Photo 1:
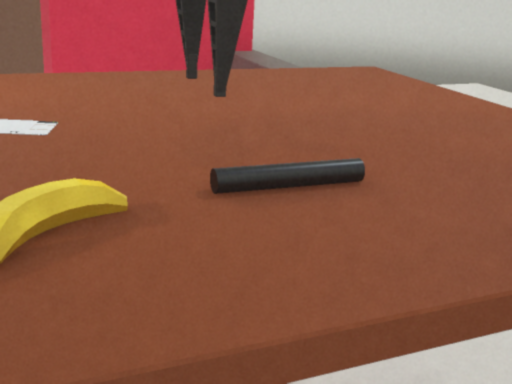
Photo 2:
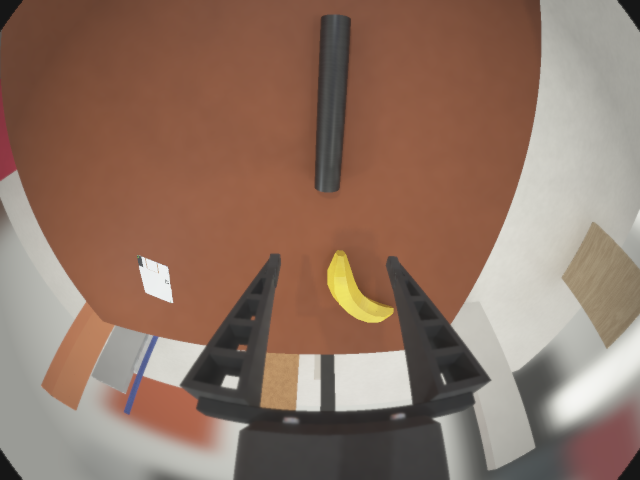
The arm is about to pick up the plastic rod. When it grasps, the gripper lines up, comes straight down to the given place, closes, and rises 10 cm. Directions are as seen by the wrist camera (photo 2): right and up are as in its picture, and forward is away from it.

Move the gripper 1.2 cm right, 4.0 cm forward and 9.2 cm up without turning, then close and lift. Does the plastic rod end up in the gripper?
Yes.
